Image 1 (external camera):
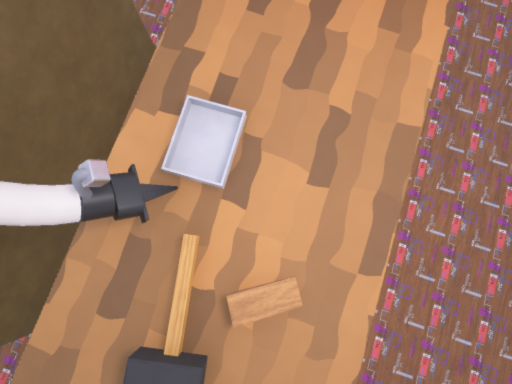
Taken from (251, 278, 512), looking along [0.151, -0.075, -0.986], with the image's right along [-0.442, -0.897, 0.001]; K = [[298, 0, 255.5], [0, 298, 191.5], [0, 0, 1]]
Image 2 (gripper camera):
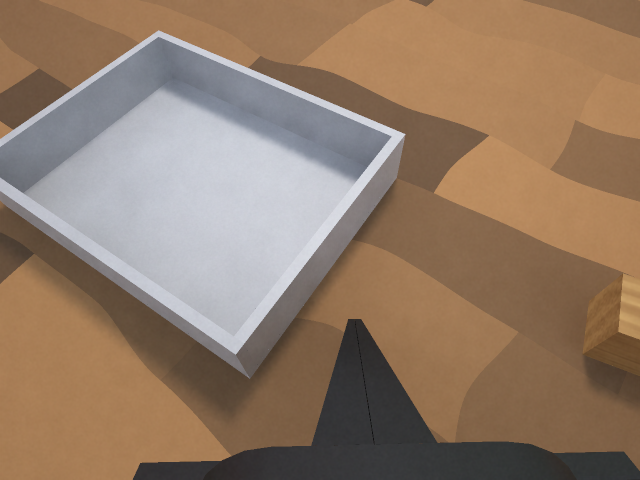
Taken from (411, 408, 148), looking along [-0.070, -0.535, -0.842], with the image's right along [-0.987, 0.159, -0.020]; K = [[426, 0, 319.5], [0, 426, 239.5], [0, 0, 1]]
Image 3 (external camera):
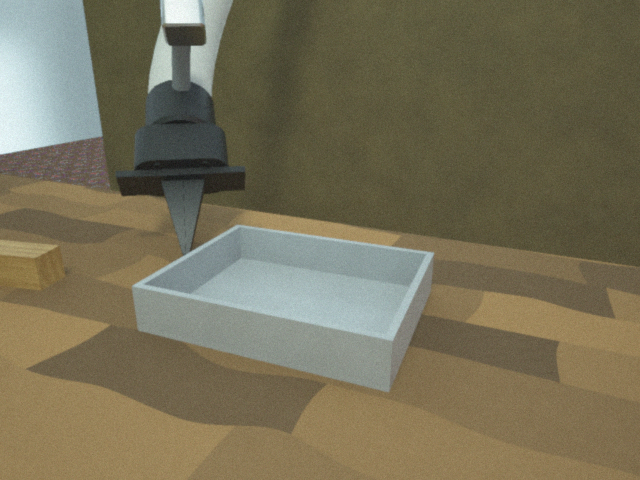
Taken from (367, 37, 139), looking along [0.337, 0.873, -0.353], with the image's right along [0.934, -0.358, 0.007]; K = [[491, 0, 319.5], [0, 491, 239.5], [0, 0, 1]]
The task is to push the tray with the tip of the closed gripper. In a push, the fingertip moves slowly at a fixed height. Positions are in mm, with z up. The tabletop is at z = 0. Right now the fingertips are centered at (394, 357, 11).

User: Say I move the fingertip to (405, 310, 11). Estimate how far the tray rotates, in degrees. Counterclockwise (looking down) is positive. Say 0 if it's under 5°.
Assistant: 8
